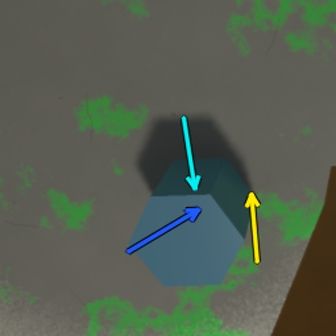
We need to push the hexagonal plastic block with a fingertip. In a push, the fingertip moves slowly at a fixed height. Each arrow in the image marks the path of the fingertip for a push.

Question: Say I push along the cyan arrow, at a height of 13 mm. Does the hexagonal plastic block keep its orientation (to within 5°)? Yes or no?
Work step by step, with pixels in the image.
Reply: The push goes from (183, 118) to (194, 188).
In the image, it goes mostly down.
The center of mass is at (196, 218). Projected to the push's height, it's at (199, 212).
The push's line passes through the center of mass.
Pushing down, through the center of mass, slides it with almost no turn.
Answer: Yes
